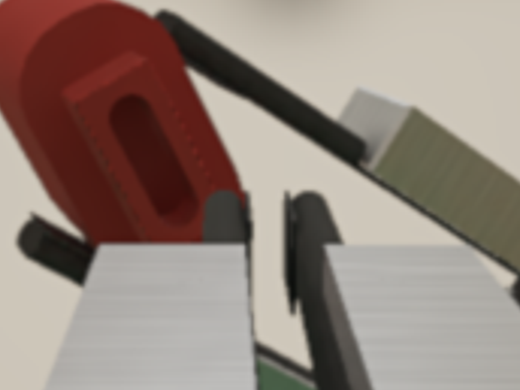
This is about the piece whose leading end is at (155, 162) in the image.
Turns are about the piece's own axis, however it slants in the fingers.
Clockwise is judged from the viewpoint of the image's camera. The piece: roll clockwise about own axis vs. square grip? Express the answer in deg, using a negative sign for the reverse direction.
+29

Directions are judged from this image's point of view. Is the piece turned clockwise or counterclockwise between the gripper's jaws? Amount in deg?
29° clockwise

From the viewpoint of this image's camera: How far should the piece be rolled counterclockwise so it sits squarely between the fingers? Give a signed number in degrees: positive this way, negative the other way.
+29

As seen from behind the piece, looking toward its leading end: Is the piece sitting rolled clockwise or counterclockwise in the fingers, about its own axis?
Counterclockwise
